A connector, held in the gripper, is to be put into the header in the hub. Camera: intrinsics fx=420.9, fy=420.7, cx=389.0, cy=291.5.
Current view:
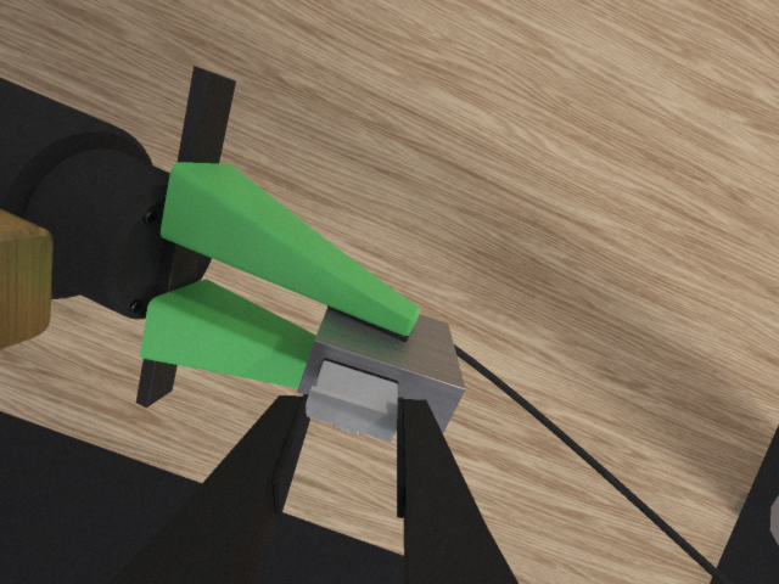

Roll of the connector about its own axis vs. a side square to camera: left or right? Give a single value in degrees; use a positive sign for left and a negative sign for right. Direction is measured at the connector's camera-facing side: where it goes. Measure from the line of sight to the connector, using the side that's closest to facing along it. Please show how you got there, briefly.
Across its leading end, its midline runs from (319, 370) to (394, 393)
Square to the camera, that would run from (318, 376) to (395, 387)
So it's rolled about 11° right
Answer: -11
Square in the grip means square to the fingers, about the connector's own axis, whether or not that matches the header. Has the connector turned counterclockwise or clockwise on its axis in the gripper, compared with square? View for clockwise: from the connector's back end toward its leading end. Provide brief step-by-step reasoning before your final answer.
Across its leading end, its midline runs from (319, 370) to (394, 393)
Square in the fingers, that would run from (318, 380) to (396, 383)
So it's rolled about 18° clockwise
Answer: Clockwise
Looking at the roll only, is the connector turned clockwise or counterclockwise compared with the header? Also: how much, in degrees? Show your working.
Across its leading end, its midline runs from (319, 370) to (394, 393)
Matched to the header, that would run from (319, 370) to (394, 393)
So it's rolled about 0°
Answer: 0°
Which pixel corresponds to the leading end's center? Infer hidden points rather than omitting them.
(357, 382)
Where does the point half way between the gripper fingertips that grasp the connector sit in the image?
(353, 408)
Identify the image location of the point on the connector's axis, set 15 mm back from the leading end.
(352, 413)
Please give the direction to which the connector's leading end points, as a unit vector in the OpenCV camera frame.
[0.02, -0.35, 0.94]
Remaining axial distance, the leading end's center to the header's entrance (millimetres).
0.7 mm
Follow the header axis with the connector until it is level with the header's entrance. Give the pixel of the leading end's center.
(357, 380)
